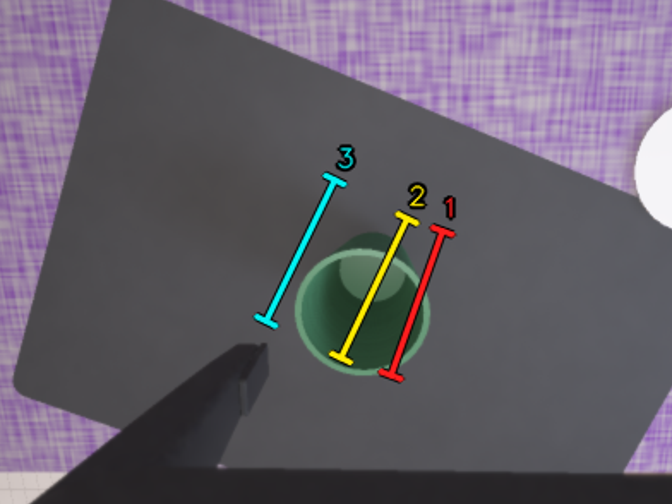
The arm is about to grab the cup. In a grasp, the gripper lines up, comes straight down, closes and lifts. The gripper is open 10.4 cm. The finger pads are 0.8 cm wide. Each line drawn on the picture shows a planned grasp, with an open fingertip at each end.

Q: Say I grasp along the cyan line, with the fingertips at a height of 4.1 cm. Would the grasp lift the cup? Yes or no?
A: No
